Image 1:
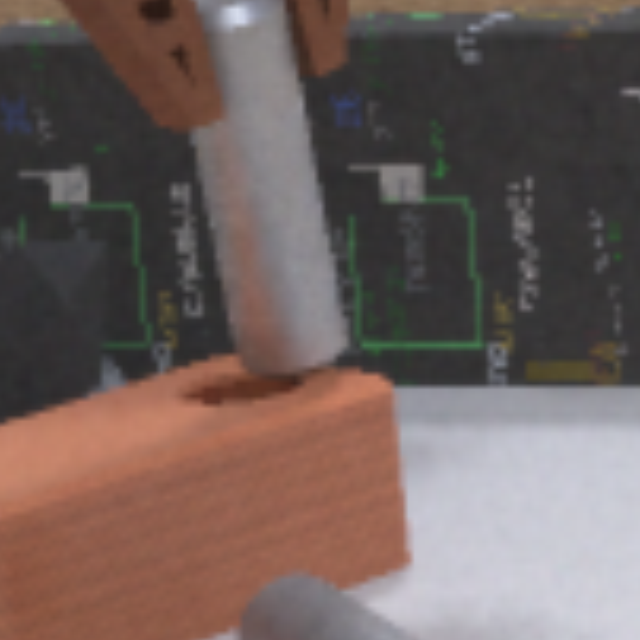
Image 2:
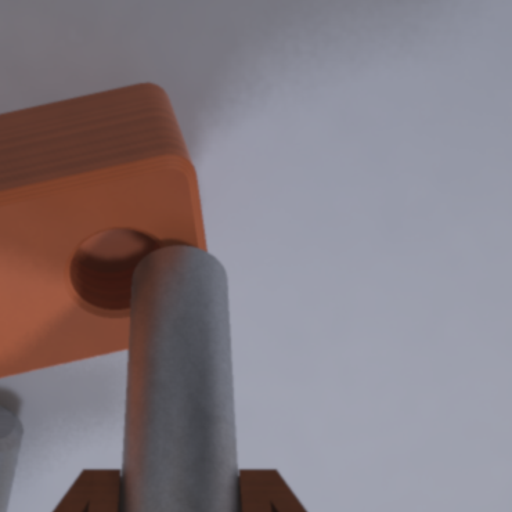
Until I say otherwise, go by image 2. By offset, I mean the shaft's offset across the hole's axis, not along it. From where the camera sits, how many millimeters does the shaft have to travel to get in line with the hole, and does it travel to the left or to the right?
9.1 mm, to the left
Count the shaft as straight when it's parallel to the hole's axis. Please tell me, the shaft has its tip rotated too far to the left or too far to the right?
Too far to the right.
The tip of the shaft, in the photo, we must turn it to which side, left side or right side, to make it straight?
left
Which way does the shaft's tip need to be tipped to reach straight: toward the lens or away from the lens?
Away from the lens, by 4.6°.
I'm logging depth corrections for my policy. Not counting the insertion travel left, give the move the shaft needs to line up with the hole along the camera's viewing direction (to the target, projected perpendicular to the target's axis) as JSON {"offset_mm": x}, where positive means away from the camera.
{"offset_mm": -1.6}
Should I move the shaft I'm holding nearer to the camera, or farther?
I should move it nearer.
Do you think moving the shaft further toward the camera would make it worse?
No
